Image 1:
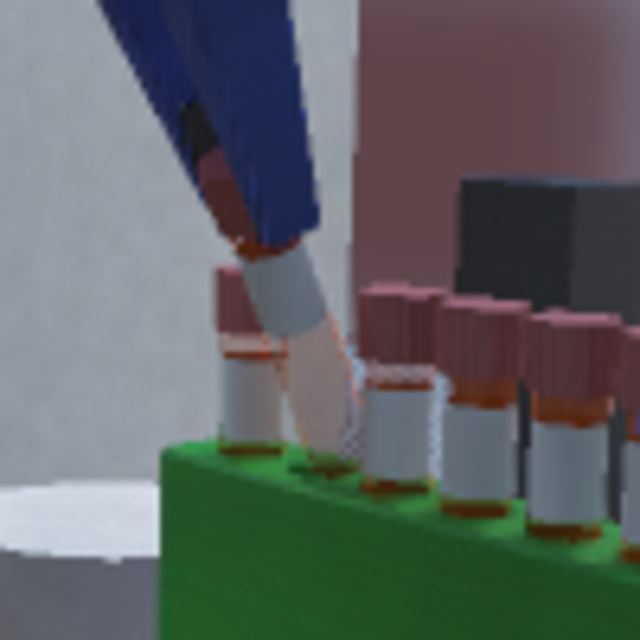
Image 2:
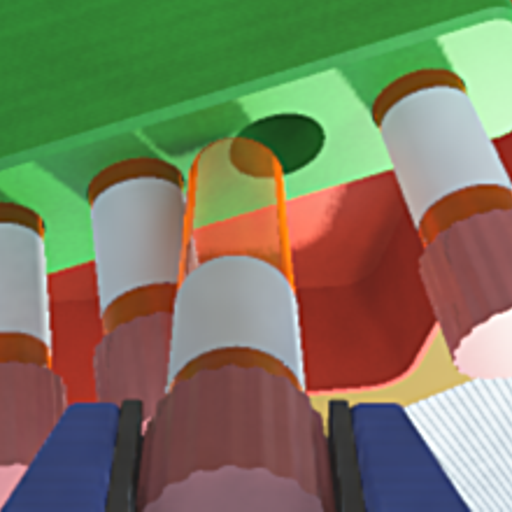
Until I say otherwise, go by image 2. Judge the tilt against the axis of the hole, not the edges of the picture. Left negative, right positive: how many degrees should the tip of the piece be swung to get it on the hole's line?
-5.1°
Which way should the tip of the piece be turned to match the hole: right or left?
Left
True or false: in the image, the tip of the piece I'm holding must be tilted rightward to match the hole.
False
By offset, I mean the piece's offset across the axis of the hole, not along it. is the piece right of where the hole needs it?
no
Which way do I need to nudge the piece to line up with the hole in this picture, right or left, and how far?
Right, 6 mm
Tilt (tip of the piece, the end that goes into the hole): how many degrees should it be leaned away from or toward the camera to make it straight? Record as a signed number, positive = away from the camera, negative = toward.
-27.9°
